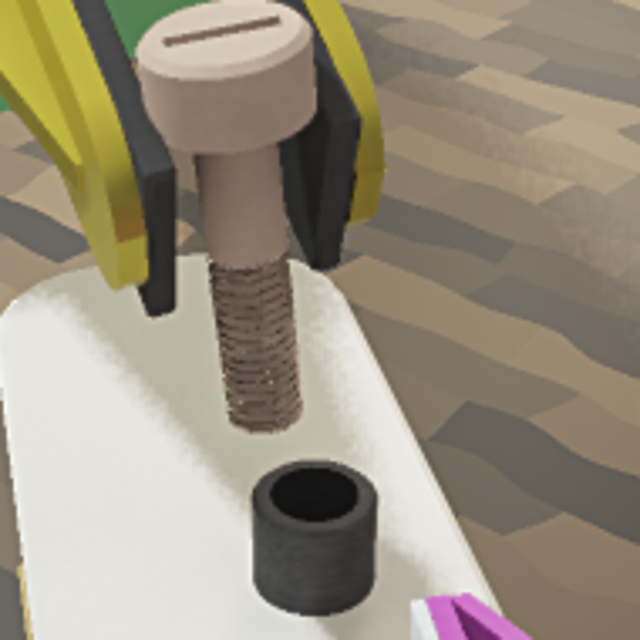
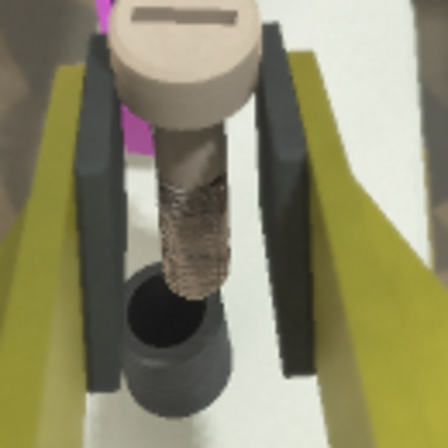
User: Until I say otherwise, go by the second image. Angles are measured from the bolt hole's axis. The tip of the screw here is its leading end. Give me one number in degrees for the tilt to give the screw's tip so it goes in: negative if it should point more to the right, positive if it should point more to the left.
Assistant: -5°
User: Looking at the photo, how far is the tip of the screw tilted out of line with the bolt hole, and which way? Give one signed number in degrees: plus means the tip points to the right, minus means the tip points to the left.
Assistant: -5°
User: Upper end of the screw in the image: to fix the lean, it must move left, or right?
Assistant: left
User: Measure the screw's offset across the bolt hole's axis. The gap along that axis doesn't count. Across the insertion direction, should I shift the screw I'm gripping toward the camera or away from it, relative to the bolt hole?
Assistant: I should shift it away from the camera.
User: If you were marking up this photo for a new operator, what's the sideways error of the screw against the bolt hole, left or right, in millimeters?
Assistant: Right, 3.3 mm
